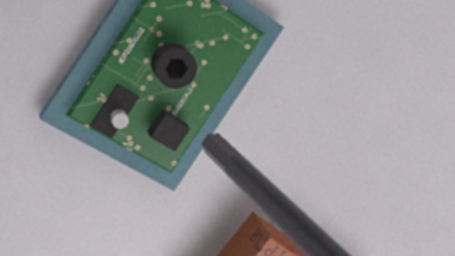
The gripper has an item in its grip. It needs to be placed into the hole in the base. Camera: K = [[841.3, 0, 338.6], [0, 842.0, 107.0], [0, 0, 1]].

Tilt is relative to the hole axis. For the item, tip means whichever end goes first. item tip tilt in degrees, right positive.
-10
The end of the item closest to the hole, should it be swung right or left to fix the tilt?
It should be swung right.
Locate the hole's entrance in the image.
(176, 68)
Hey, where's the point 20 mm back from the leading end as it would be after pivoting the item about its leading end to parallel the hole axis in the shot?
(243, 183)
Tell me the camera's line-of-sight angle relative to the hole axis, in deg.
18°
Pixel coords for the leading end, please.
(211, 142)
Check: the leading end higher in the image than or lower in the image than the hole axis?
lower
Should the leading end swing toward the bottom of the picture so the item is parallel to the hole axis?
yes
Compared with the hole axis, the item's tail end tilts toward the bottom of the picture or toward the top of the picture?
down
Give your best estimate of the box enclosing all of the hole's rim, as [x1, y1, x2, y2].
[165, 58, 187, 78]
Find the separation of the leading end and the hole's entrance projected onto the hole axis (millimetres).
40.5 mm
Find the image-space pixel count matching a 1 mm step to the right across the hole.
4.7
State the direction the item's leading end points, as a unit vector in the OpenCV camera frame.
[-0.52, -0.35, 0.78]
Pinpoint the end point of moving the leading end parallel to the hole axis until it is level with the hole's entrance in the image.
(166, 84)
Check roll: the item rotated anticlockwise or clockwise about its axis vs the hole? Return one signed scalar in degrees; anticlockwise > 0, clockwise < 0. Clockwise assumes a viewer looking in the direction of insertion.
0
